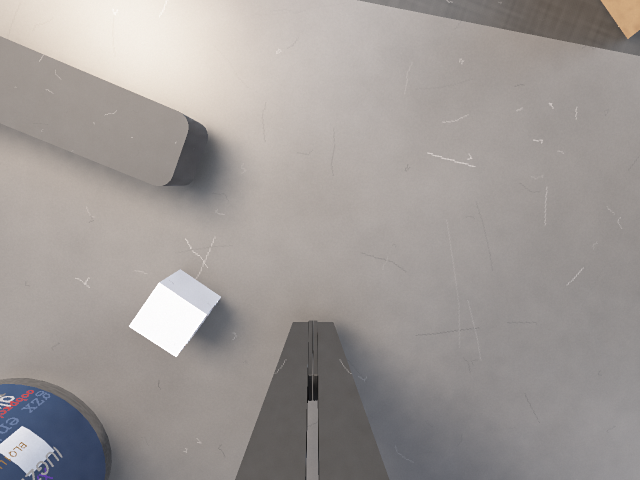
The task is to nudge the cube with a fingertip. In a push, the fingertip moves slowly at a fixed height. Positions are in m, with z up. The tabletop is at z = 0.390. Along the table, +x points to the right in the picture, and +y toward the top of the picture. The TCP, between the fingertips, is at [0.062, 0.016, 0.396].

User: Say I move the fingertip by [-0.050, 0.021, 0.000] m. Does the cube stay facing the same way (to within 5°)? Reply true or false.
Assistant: false

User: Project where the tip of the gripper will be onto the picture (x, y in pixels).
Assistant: [187, 283]

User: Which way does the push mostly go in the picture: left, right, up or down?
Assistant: left

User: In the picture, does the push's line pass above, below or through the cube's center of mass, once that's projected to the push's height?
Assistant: Above it

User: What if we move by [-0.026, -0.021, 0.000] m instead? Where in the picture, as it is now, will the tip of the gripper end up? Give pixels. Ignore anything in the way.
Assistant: [252, 379]

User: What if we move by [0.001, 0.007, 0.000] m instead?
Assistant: [315, 316]
